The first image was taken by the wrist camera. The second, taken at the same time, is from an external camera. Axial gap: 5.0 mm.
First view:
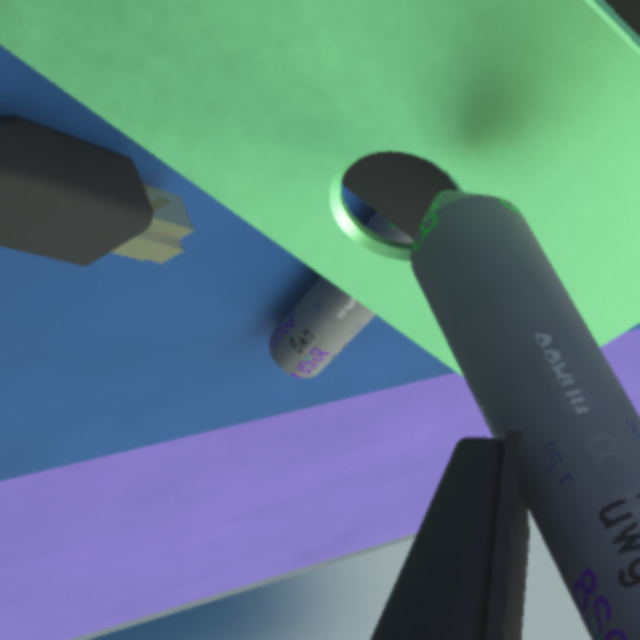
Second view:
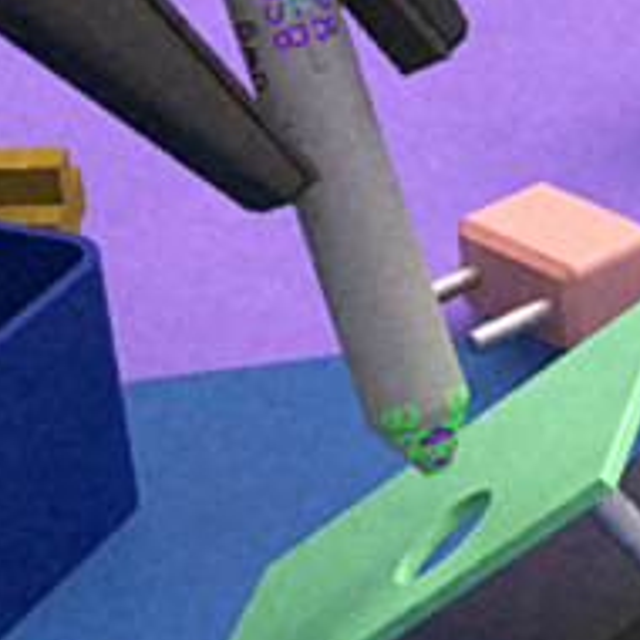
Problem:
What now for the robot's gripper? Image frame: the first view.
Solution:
Swing the grasped round peg's rear end 25 degrees left and 9 degrees to the far side, pivoting on its tip. Shift the grasped round peg 5.2 mm left and 7.1 mm to the far side. Then slide it straight in.
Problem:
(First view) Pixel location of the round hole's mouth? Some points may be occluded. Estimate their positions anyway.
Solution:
(400, 207)
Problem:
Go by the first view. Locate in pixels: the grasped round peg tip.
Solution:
(446, 202)
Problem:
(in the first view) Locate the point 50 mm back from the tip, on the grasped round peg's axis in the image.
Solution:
(608, 506)
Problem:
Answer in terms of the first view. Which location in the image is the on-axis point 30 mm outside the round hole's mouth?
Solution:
(357, 386)
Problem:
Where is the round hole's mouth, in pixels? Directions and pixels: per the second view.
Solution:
(443, 536)
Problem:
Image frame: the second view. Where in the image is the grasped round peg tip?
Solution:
(438, 472)
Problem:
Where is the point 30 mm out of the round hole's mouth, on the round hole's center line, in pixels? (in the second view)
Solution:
(287, 375)
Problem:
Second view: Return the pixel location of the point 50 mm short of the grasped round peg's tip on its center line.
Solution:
(318, 113)
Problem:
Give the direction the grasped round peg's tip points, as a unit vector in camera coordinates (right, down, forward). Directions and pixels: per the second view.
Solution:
[0.30, 0.94, 0.17]
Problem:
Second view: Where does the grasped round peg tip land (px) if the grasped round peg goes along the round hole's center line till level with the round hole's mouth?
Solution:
(463, 498)
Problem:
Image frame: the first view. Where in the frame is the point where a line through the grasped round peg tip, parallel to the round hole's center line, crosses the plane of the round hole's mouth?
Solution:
(451, 175)
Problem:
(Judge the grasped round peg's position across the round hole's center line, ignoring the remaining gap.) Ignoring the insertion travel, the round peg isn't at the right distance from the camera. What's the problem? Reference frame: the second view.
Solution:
It's too far from the camera.
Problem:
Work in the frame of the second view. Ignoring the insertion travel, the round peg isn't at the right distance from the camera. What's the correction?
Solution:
Bring it closer to the camera.
